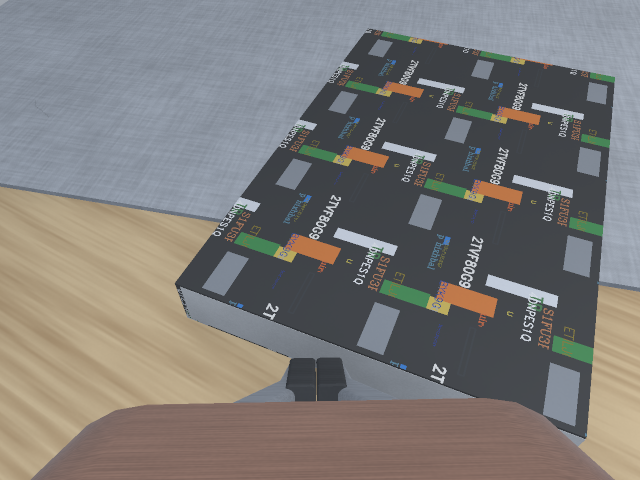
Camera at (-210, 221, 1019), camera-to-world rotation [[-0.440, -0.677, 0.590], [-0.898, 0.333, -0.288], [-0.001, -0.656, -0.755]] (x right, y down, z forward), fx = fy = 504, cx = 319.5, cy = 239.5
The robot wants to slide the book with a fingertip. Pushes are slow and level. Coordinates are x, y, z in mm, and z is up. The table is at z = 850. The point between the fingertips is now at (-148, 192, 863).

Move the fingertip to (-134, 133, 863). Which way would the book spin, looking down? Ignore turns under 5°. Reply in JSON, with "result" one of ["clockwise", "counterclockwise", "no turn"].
{"result": "counterclockwise"}

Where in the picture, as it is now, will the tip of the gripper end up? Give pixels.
(442, 297)

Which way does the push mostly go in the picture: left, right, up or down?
right

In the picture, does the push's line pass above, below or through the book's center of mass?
Below it

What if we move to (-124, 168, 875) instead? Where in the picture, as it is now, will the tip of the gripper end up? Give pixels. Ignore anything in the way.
(346, 294)

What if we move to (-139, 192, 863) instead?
(304, 373)

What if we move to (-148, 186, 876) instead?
(333, 370)

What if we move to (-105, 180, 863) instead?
(295, 286)
